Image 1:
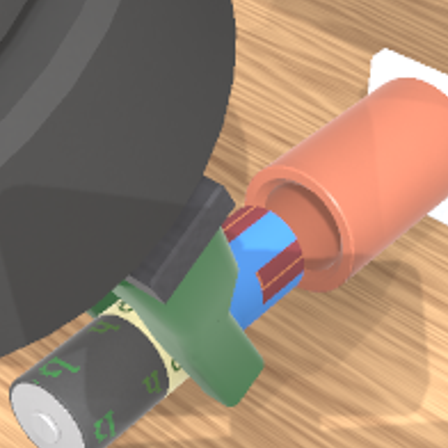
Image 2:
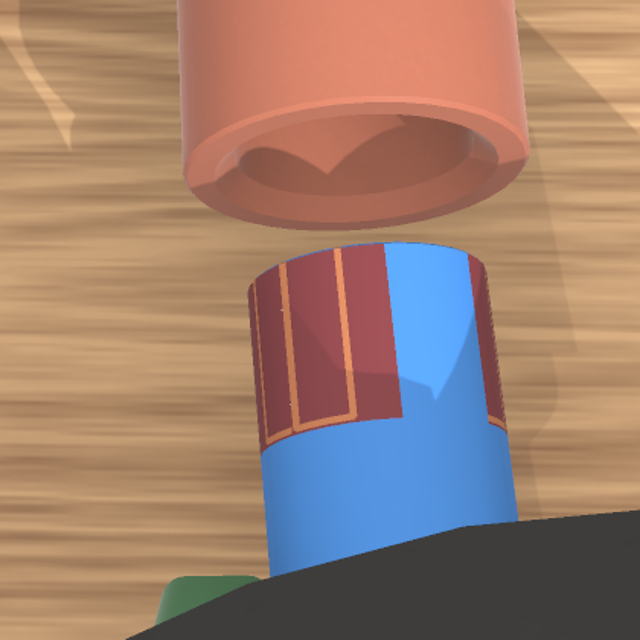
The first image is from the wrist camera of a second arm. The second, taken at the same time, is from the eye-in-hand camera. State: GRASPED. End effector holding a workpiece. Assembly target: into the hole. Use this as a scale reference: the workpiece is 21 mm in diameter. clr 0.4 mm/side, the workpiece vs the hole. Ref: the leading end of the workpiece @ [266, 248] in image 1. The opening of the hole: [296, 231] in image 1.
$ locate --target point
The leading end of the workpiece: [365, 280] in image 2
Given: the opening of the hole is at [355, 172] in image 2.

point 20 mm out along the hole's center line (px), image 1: [241, 274]
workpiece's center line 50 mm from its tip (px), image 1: [116, 369]
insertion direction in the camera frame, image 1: [0.64, -0.59, 0.50]
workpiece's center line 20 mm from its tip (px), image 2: [389, 504]
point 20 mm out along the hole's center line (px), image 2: [370, 383]
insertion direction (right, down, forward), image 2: [-0.03, -0.94, 0.35]
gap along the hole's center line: 11.2 mm
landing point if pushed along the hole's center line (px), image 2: [357, 163]
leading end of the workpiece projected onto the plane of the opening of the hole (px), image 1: [297, 224]

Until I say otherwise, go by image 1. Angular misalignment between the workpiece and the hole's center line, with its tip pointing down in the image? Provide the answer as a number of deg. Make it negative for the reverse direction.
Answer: -1.3

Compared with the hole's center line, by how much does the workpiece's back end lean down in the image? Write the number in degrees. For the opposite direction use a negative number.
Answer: 1.3

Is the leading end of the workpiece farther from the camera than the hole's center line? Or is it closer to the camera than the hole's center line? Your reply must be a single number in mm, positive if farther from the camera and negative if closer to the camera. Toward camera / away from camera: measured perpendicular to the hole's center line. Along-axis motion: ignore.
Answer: -1.6

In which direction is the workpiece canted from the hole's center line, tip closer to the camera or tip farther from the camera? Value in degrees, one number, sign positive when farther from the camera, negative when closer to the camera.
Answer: 1.2

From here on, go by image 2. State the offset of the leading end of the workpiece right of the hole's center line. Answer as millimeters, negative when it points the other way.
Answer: 0.2
